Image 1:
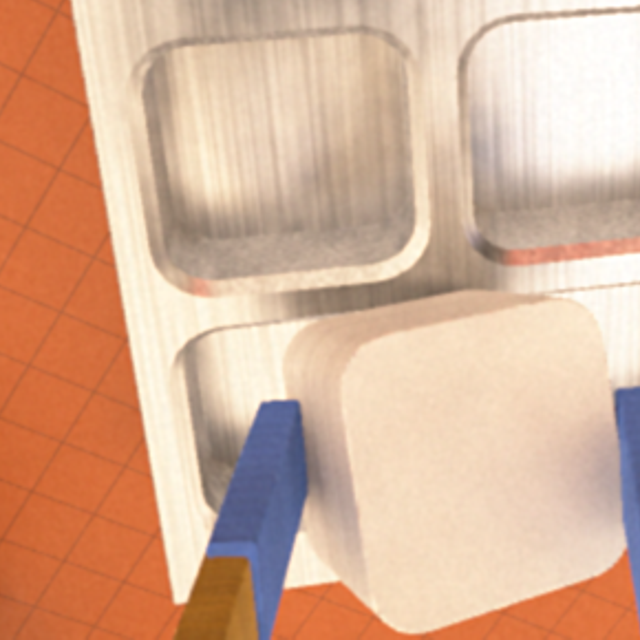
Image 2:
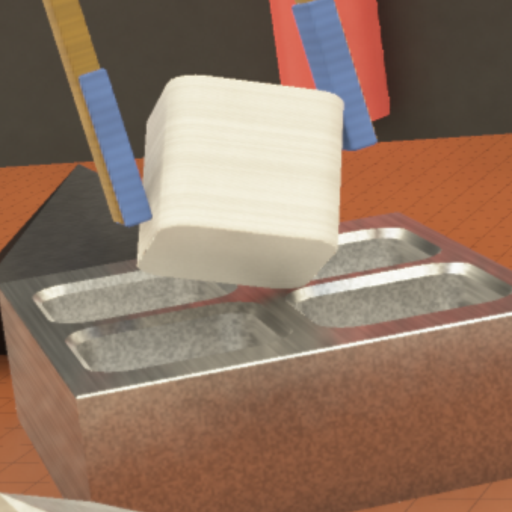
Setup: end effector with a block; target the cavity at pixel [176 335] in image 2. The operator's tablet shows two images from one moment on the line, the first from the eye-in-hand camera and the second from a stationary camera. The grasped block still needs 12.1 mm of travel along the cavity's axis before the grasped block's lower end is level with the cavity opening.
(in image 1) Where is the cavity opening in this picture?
(312, 428)
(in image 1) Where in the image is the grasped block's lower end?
(412, 424)
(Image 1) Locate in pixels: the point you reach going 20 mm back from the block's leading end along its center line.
(458, 443)
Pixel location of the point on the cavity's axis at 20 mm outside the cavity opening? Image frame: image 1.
(313, 509)
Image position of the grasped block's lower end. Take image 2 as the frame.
(235, 258)
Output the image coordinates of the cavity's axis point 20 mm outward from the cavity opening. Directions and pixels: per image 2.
(163, 241)
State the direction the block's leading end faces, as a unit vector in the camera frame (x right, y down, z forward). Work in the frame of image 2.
[-0.04, 0.94, -0.33]
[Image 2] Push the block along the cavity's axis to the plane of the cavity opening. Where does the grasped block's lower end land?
(242, 314)
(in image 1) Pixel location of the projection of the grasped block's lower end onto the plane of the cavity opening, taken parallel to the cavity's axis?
(405, 379)
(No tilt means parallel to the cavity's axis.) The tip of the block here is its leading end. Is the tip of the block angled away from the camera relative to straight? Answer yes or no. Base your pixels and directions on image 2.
no
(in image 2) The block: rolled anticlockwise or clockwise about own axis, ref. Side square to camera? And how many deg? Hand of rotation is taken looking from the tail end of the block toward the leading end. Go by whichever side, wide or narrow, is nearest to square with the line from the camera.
11.2 degrees anticlockwise
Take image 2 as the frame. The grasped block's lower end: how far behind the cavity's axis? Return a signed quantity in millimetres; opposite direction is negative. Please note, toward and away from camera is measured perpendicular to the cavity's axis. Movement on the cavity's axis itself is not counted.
10.3
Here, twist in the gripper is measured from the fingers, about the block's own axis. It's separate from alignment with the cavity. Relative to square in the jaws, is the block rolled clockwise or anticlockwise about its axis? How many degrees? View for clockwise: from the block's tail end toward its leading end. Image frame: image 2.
7.6 degrees anticlockwise
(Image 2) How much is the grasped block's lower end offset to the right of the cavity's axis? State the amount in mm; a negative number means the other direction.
14.4
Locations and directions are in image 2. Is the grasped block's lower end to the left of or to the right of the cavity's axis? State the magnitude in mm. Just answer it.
14.4 mm right
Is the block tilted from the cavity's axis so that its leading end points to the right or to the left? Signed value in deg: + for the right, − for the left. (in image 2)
-10.9
